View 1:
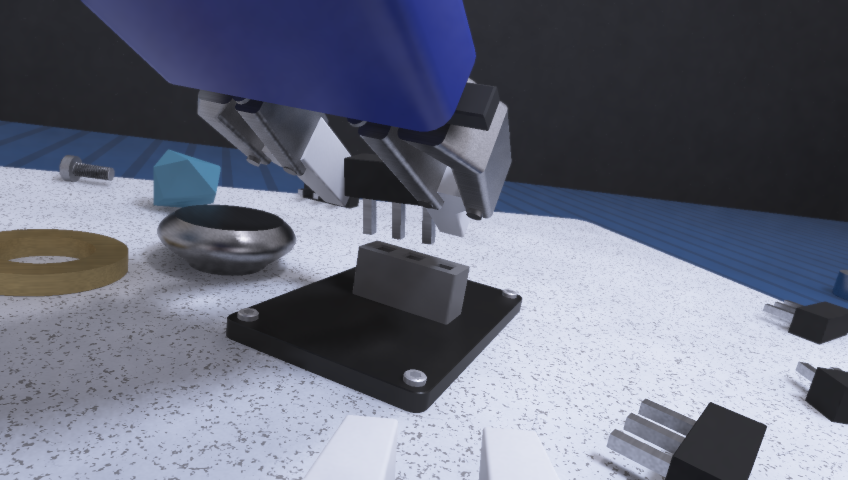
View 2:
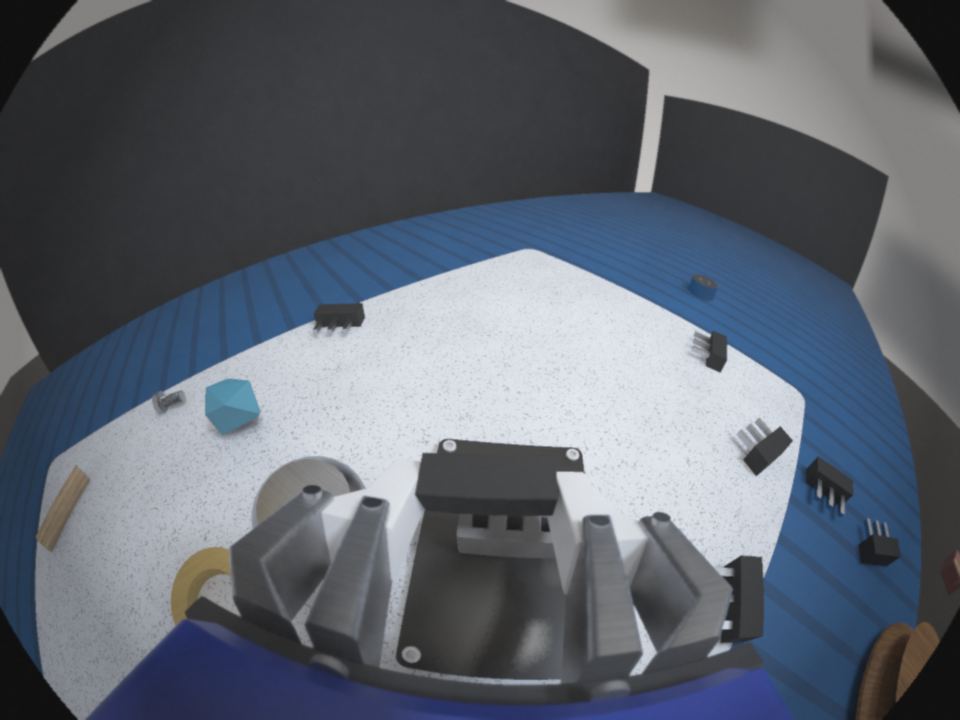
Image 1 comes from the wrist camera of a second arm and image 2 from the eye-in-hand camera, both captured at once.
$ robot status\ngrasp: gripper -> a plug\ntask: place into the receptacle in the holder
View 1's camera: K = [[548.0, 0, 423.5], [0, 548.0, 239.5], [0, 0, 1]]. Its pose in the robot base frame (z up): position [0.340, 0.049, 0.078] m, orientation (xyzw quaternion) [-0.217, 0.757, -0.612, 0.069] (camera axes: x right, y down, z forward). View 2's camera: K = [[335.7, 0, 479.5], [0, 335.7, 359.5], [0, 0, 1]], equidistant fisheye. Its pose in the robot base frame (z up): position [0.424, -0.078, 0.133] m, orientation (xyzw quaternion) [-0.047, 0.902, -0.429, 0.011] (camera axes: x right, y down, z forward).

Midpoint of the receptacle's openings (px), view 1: [414, 256]
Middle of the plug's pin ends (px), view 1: [398, 237]
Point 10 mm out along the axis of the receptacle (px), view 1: [418, 229]
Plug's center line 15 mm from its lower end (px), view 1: [398, 197]
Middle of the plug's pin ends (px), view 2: [492, 510]
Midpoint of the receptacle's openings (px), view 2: [515, 522]
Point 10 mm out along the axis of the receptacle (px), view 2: [518, 510]
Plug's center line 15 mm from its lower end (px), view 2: [489, 494]
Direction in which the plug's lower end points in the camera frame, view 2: [0.09, 0.70, 0.71]
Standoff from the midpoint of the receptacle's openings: 4.7 mm
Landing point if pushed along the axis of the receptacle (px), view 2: [492, 516]
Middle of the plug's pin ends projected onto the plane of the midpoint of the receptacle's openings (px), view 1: [396, 250]
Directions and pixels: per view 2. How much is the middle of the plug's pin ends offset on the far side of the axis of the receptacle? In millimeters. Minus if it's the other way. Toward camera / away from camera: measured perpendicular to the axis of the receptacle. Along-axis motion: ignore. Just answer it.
0.7
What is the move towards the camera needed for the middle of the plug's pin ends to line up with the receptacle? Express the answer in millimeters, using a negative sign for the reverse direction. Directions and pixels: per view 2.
0.7
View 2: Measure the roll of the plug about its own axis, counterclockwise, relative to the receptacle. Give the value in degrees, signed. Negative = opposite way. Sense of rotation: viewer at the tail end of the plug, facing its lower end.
0
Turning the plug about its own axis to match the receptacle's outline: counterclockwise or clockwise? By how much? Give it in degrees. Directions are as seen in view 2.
0°
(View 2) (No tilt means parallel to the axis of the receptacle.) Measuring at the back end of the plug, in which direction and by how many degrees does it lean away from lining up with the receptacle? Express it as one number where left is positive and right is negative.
+5°
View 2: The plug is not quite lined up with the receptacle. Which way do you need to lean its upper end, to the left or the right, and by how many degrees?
To the right, 5°
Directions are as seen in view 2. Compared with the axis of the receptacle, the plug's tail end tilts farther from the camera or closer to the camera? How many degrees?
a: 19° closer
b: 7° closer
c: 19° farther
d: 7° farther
b
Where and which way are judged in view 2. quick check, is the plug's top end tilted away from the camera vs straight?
no
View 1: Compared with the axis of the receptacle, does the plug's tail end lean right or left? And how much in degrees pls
8° left
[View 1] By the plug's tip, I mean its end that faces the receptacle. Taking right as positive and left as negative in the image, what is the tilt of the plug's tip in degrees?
8°
